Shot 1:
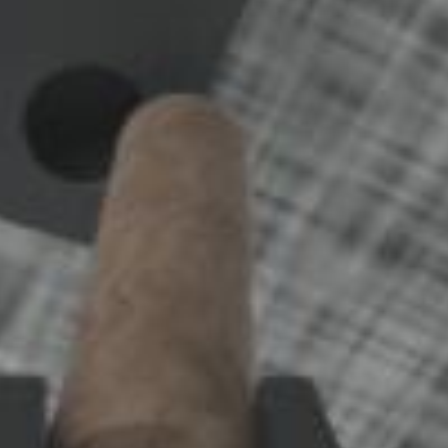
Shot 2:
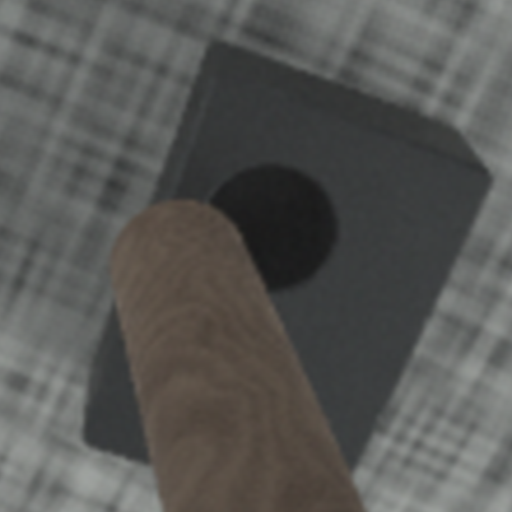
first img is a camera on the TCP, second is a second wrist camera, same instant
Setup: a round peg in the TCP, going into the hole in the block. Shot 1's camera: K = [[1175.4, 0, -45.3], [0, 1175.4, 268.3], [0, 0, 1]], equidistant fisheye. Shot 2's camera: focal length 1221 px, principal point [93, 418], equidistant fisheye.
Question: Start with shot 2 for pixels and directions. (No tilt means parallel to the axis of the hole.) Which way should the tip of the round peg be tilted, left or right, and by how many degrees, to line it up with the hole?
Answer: Right, 8 degrees

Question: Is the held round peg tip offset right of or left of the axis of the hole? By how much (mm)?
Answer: Left, 17.4 mm

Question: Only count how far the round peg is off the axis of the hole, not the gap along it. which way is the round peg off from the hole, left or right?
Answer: left

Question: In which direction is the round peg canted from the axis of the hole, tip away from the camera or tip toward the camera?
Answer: Toward

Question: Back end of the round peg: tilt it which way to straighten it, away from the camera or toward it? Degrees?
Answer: Toward the camera, 3°
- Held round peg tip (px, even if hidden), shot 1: [182, 150]
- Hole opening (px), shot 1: [87, 127]
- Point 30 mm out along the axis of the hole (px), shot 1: [93, 194]
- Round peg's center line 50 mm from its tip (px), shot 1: [170, 272]
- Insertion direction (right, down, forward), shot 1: [0.07, -0.49, 0.87]
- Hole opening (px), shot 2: [269, 231]
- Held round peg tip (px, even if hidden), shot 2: [175, 258]
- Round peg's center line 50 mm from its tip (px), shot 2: [224, 402]
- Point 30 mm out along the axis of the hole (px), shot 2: [281, 295]
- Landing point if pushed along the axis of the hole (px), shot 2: [175, 233]
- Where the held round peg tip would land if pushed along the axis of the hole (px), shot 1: [175, 125]
